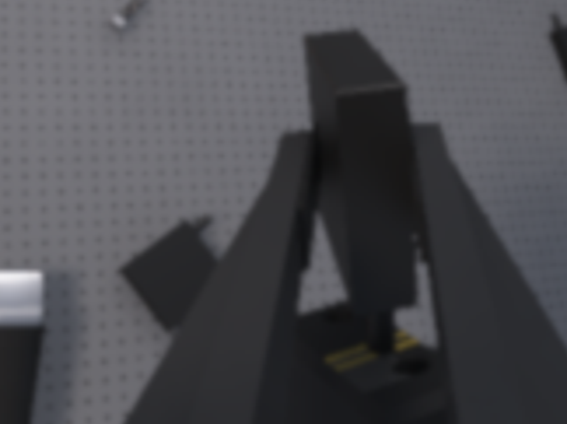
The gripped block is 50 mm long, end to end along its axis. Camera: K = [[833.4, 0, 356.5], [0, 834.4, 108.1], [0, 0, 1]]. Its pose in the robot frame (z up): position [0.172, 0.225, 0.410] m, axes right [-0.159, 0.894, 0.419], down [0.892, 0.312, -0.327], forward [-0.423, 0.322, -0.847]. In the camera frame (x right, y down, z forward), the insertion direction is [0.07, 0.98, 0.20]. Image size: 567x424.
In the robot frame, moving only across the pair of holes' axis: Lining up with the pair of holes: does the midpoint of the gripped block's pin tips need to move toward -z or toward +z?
+z
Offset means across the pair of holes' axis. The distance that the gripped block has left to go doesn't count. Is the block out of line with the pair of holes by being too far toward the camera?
No
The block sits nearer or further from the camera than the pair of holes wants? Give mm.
Further, 5 mm.
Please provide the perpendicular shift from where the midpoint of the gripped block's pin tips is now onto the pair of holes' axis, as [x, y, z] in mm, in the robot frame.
[2.7, -0.7, 4.0]
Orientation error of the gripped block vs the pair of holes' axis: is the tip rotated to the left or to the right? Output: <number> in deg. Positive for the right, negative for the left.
0
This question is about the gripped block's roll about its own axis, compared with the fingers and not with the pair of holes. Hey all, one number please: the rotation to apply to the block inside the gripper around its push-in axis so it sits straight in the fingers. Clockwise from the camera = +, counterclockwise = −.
11°
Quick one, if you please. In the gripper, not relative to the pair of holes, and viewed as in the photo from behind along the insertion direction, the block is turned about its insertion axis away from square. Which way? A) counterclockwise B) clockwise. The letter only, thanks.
A
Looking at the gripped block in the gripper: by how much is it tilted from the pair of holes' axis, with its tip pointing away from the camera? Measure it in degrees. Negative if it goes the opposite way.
7
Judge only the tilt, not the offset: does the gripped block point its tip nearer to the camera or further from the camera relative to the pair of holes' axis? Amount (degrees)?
7 degrees further
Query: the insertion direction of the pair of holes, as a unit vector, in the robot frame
[0.78, 0.43, -0.46]
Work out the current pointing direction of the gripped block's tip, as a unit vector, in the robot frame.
[0.70, 0.46, -0.55]
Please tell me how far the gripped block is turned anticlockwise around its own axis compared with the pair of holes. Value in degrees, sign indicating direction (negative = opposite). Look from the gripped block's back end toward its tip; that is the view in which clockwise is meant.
-20
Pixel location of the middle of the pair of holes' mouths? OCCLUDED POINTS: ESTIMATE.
(372, 337)
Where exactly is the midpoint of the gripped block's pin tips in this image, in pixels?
(367, 311)
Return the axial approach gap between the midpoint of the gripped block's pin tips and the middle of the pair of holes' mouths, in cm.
0.3
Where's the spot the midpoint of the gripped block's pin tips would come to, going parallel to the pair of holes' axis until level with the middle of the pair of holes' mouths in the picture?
(368, 325)
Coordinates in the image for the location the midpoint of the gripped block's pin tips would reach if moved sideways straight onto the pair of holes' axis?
(371, 322)
